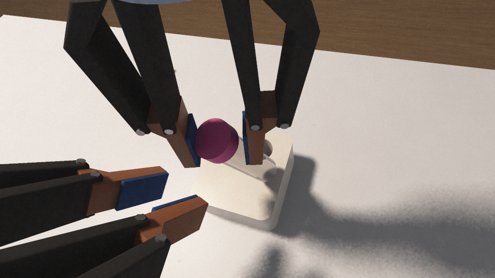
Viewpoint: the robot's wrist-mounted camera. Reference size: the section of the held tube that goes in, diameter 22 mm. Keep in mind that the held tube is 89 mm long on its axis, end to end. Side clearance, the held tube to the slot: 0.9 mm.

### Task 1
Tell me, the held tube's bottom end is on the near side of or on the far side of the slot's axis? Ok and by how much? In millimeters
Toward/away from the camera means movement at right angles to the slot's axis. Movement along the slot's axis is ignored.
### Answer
Near side, 28.8 mm
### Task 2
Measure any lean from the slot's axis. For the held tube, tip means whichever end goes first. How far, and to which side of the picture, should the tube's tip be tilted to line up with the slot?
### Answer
16.2° to the left
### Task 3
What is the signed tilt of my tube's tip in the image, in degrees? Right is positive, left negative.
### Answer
16.2°
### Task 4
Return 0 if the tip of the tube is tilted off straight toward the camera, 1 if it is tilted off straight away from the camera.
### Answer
1
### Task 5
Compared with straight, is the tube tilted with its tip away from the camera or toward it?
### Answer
It's tilted with its tip away from the camera.
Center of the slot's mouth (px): (260, 149)
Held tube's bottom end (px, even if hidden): (265, 169)
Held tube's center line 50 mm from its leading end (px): (239, 154)
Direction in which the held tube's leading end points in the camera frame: [0.42, 0.31, 0.86]
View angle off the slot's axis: 28.6°
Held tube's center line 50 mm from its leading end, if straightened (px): (256, 142)
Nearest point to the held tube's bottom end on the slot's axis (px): (258, 141)
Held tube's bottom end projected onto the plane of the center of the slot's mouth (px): (267, 175)
